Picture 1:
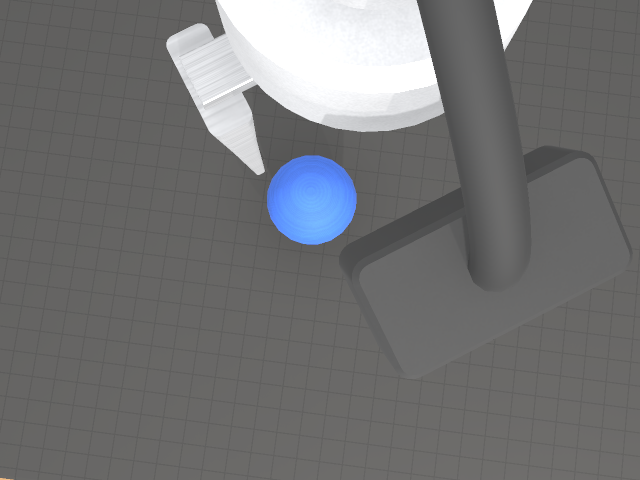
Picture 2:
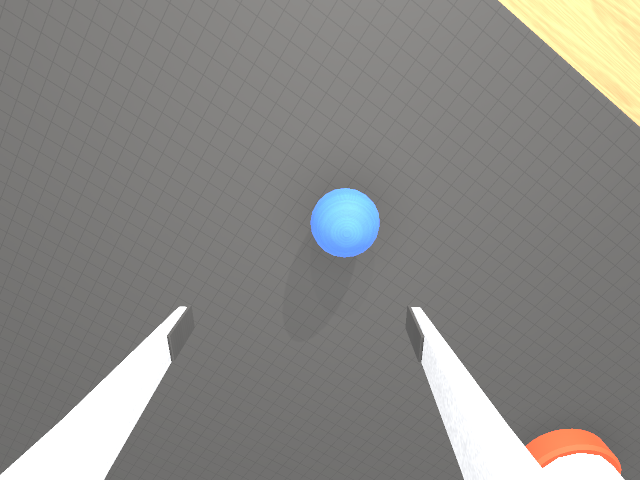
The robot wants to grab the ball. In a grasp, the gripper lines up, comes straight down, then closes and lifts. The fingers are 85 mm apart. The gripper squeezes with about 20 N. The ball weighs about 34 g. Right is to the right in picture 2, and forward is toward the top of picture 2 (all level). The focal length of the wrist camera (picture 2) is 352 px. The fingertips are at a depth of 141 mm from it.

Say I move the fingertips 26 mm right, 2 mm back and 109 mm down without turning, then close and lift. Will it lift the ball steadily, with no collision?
Yes

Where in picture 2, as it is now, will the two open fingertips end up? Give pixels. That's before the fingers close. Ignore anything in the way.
(285, 234) and (408, 234)

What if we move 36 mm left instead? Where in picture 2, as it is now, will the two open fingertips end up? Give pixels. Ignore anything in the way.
(104, 315) and (316, 315)

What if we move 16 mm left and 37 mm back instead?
(166, 390) and (361, 391)

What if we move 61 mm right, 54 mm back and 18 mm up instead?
(345, 458) and (558, 460)
